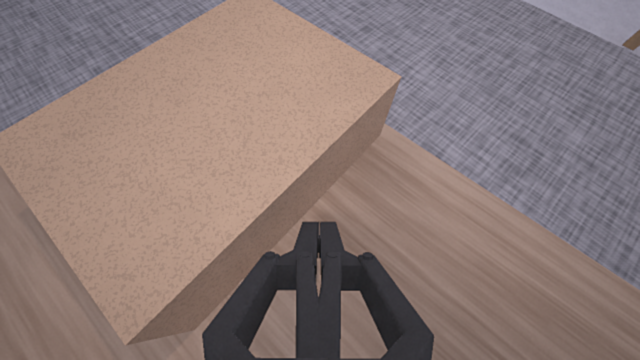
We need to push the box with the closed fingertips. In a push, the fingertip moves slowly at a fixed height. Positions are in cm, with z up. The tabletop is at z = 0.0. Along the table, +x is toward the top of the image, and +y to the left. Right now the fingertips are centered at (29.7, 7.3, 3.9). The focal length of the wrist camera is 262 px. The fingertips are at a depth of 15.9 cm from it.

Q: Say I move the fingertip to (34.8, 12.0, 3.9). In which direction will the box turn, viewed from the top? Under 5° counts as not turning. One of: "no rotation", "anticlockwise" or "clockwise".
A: no rotation

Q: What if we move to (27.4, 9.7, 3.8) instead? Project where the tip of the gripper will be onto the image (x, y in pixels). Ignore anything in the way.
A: (278, 271)

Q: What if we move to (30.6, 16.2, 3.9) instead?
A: (176, 216)

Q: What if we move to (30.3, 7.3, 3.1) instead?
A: (319, 225)
